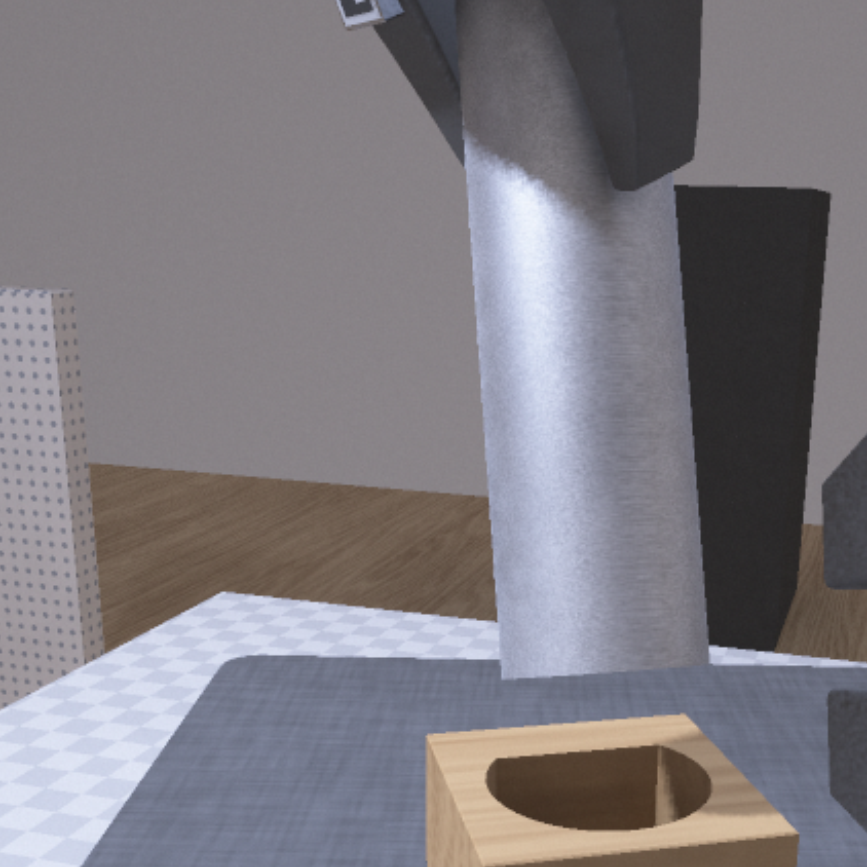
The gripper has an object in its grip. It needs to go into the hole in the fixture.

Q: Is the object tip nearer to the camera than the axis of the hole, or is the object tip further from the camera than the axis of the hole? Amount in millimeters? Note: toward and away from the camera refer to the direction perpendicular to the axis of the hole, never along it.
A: nearer, 1.6 mm

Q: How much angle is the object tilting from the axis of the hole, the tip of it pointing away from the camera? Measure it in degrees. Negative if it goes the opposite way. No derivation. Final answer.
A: -19

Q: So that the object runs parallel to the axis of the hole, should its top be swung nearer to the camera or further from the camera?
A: nearer

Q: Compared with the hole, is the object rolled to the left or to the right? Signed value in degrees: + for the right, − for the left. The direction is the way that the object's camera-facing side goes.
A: 6

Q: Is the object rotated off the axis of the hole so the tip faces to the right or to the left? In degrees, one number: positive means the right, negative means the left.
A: 6

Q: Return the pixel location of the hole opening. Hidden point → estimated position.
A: (598,779)

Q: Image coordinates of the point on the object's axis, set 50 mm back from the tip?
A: (586,407)

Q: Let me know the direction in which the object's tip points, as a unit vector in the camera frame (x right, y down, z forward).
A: [0.07, 1.00, -0.03]

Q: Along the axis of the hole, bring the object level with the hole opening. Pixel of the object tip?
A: (601,782)

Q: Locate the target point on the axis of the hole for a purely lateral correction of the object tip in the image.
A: (602,668)

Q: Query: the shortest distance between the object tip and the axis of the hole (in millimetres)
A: 1.7 mm
